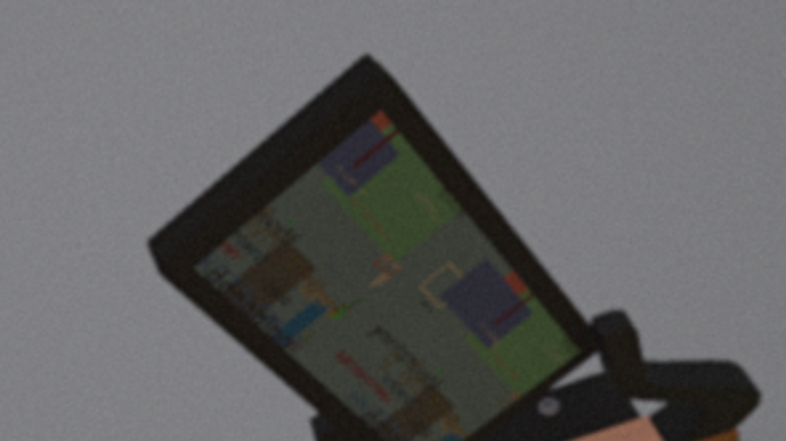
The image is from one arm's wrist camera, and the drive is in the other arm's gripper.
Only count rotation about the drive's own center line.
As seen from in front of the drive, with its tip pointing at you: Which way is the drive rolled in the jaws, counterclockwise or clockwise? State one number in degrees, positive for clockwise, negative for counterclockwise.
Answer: -10.5
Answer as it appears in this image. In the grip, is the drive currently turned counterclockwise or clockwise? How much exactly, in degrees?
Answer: 10.5° counterclockwise
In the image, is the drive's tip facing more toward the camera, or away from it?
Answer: Toward
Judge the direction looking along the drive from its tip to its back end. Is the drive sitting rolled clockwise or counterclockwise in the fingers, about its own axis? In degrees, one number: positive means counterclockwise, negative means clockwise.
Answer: +10.5
